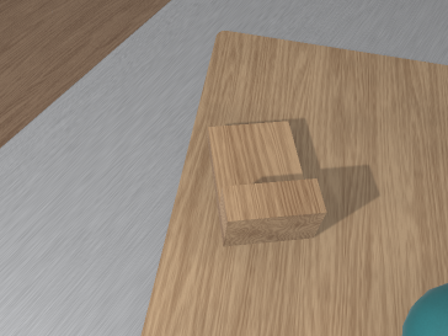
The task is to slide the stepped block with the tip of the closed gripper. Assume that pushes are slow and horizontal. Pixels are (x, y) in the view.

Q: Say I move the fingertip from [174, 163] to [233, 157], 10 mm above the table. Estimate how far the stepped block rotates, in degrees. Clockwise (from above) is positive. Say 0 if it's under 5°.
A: 22
